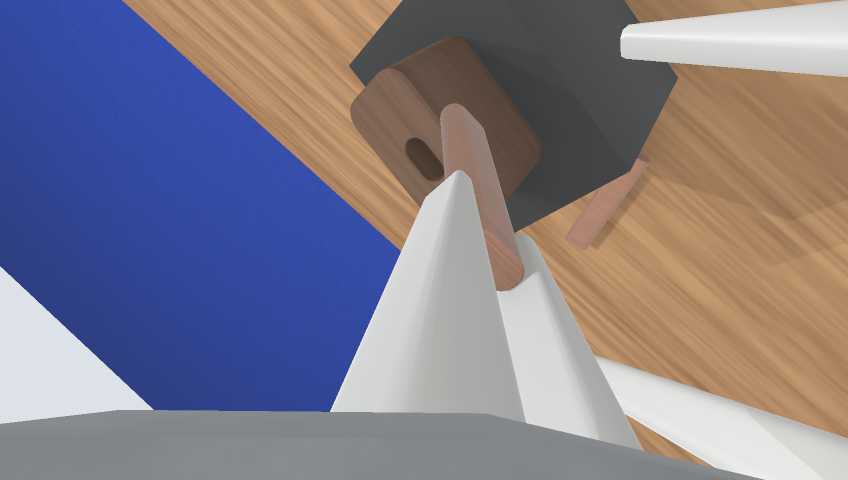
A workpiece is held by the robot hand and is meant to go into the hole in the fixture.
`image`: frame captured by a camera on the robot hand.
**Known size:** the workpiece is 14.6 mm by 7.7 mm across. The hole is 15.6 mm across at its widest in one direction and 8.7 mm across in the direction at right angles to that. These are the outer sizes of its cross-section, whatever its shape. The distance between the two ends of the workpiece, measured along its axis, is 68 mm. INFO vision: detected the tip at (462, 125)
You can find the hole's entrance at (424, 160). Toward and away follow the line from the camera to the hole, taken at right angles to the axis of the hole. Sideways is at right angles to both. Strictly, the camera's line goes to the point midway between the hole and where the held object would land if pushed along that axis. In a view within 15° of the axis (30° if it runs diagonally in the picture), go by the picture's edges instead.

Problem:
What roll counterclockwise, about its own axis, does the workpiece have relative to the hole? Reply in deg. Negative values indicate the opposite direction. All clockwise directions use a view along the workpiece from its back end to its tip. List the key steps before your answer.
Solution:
Across its tip, its midline runs from (452, 134) to (473, 116)
Matched to the hole, that would run from (452, 135) to (472, 116)
So it's rolled about 0°
Answer: 0
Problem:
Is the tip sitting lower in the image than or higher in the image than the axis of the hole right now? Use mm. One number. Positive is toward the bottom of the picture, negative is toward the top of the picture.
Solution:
-0.8
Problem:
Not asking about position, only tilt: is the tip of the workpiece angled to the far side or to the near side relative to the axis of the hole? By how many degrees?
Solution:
25° to the far side
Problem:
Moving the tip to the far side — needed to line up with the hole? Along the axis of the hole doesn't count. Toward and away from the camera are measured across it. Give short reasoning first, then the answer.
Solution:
Tip at (462, 125), hole at (424, 160)
Gap along the axis ≈ 2.9 mm
Pushed straight in, it lands at (467, 121)
Its miss has a component of 57.5 px to the near side
Scale that way ≈ 2.76 px/mm
Offset = 57.5 / 2.76 = 20.8 mm
Answer: Yes
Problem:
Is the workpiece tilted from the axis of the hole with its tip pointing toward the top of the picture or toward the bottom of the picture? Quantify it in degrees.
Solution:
17° up
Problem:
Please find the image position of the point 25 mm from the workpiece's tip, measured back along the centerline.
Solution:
(469, 160)
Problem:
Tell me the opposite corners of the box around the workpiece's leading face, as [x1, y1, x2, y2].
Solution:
[440, 103, 484, 147]
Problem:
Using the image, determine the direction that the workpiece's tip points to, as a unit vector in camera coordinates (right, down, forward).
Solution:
[0.00, -0.52, 0.85]
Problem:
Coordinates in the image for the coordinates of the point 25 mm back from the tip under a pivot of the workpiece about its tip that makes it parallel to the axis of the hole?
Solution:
(417, 162)
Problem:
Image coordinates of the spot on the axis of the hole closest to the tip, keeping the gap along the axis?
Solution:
(419, 164)
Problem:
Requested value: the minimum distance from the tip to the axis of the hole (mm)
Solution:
20.9
